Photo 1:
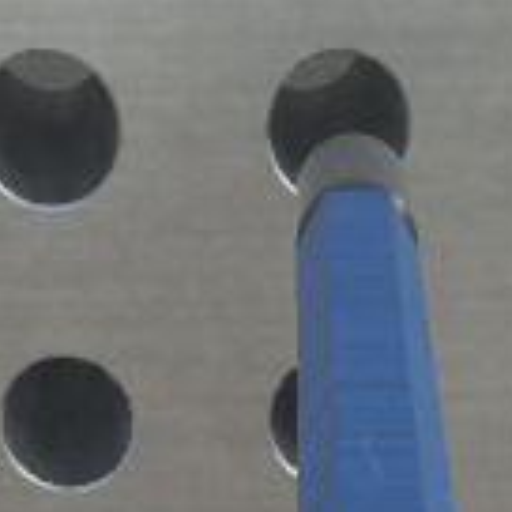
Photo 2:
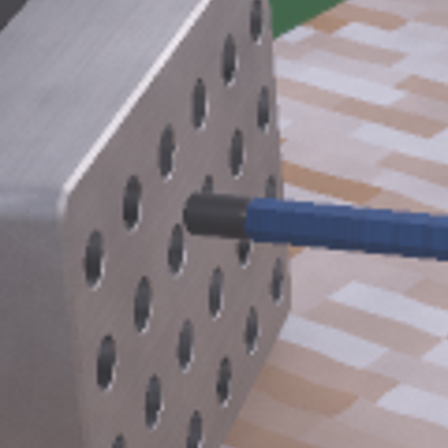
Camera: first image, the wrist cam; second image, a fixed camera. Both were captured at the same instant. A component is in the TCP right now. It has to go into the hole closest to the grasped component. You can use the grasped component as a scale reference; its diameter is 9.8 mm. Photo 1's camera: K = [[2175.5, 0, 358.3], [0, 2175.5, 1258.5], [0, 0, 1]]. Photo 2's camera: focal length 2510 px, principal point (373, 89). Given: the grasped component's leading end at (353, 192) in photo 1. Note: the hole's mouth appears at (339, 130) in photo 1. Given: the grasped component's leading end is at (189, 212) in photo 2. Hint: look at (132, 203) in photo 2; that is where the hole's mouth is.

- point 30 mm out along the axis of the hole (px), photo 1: (375, 238)
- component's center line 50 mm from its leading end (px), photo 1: (369, 414)
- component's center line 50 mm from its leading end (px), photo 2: (404, 234)
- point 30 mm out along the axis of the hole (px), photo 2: (262, 211)
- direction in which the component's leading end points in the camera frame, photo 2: [-0.95, -0.08, 0.30]
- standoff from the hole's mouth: 13.1 mm
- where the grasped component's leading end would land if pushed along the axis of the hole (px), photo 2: (133, 209)
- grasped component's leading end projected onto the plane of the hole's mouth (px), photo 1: (338, 147)
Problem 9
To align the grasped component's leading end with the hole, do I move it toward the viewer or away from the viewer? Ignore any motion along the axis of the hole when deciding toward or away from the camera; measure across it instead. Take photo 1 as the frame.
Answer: toward
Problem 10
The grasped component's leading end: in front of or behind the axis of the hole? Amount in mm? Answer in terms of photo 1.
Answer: behind, 1.3 mm
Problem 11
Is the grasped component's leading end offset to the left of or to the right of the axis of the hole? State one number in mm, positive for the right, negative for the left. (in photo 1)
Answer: -0.6
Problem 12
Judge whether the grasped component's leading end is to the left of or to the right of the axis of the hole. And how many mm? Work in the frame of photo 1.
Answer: left, 0.6 mm
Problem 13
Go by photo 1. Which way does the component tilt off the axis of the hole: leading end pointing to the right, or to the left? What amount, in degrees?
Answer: right, 4°
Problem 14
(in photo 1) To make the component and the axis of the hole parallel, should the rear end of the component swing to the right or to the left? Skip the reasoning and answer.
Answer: right
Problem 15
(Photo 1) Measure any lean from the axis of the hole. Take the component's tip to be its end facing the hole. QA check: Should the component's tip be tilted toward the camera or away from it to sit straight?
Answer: The tip should be tilted 2° toward the camera.
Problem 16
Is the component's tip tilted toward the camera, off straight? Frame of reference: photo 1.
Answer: No.
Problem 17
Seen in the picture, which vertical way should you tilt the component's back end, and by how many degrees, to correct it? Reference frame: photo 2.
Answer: Up, 2°
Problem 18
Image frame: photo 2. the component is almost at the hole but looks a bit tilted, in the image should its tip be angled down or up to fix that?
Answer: its tip should be angled down.
